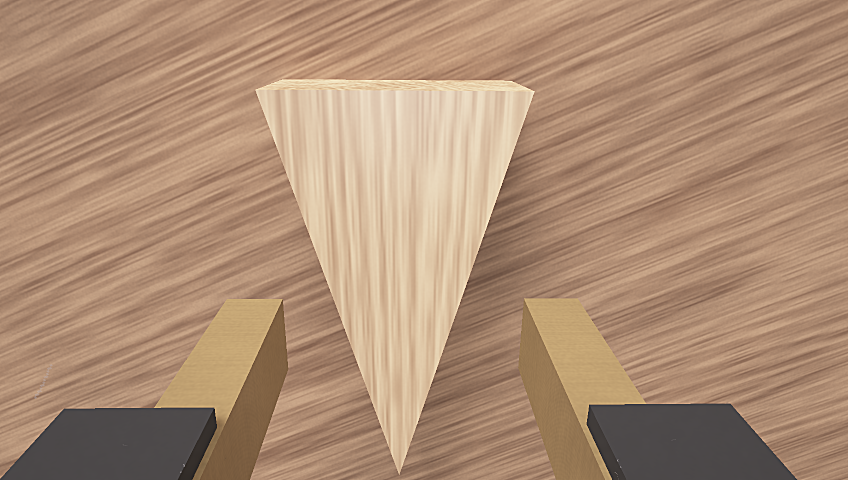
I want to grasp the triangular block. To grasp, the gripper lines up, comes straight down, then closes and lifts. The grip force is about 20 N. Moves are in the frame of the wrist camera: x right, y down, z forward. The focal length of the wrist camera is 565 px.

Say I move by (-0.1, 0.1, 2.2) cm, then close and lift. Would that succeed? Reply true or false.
true
